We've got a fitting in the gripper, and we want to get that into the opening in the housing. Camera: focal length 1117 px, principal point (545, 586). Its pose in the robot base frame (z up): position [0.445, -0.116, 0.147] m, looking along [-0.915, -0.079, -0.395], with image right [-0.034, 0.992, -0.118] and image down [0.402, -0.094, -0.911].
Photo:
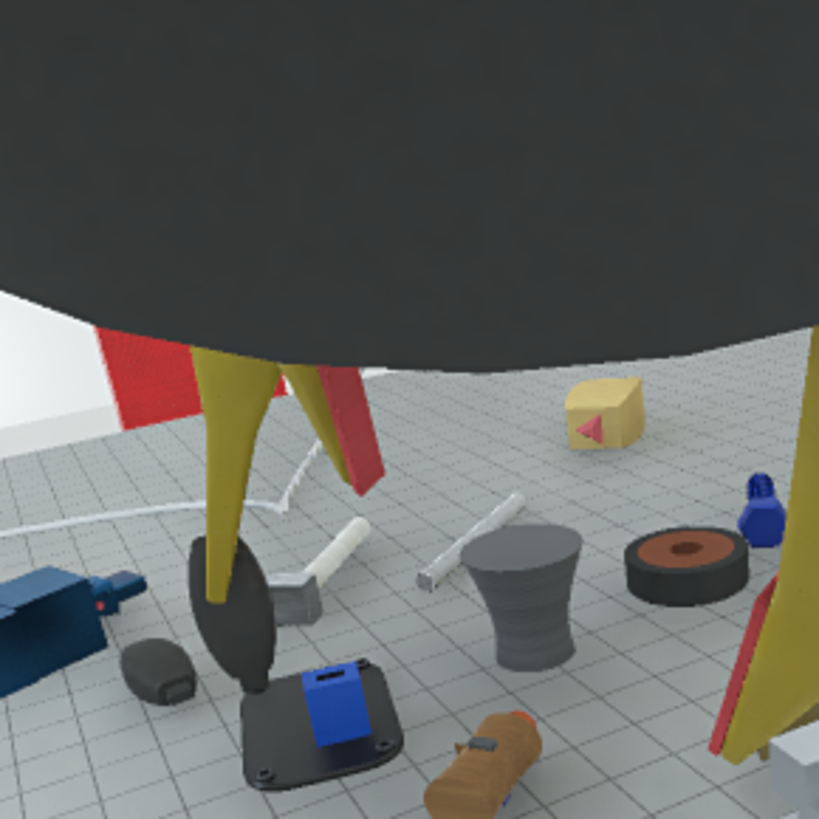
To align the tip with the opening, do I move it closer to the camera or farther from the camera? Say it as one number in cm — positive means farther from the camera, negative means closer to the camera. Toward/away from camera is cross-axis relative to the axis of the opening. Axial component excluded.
0.14

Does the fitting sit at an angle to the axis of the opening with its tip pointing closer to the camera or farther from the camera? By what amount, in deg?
farther, 1.8 degrees

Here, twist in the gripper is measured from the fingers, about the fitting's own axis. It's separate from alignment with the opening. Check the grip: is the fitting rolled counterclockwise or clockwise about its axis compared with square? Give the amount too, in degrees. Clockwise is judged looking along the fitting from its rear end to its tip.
Can't tell exactly from this view: somewhere between 29.0 degrees clockwise and 17.0 degrees counterclockwise. I'd look again from closer, or from another side.

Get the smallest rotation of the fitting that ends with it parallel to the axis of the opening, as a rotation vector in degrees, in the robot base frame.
[-1, -2, 0]

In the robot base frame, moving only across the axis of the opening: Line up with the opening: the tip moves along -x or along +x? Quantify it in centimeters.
-x, 0.75 cm

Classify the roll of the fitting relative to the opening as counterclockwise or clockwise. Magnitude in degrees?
Unclear from this view: probably between 38.0 degrees clockwise and 8.0 degrees counterclockwise. I'd look again from closer, or from another side.

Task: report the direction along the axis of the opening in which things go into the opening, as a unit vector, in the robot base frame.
[0.00, 0.00, -1.00]

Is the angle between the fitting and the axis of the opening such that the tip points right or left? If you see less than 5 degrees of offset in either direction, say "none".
none

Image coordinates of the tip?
(256, 687)

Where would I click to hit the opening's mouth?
(330, 675)

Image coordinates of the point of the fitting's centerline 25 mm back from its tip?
(231, 599)

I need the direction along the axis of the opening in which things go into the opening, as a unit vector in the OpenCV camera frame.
[0.12, 0.91, 0.40]

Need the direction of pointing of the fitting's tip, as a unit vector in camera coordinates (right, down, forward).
[0.13, 0.89, 0.43]

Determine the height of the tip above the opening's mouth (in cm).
0.22 cm

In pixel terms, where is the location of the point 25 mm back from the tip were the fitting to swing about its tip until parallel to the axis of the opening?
(234, 597)

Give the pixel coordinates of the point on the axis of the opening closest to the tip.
(328, 667)

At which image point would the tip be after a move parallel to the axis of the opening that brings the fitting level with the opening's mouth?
(258, 695)

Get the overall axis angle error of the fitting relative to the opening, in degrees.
2.4 degrees
